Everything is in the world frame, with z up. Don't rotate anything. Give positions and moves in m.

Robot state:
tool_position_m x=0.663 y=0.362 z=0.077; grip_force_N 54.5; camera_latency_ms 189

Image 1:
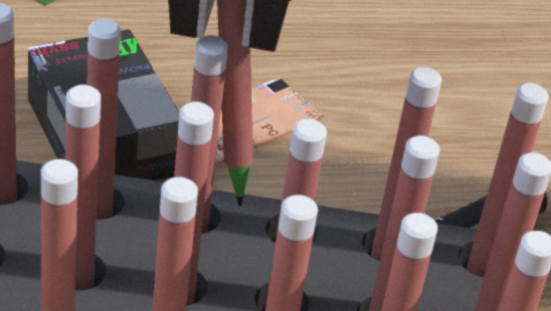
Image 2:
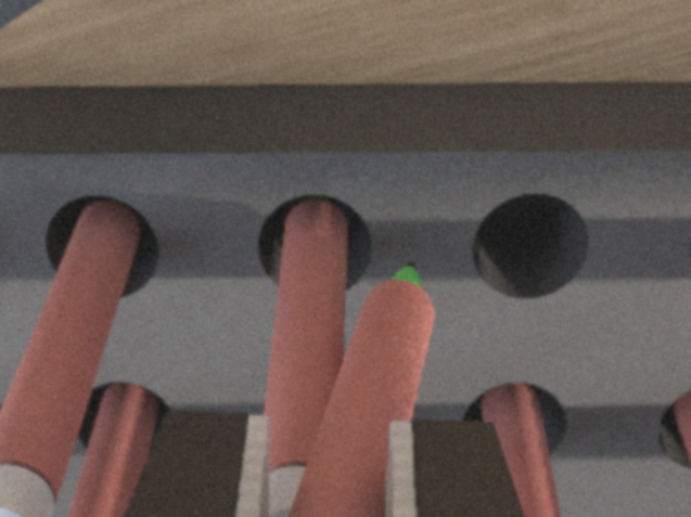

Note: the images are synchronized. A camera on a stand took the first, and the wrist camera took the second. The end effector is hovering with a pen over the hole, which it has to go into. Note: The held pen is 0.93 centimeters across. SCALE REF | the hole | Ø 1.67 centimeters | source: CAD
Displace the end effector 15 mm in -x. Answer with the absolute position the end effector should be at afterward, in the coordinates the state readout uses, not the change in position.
x=0.648 y=0.362 z=0.077
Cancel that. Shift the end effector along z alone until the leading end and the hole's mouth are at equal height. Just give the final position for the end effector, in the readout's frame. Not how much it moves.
x=0.663 y=0.362 z=0.070
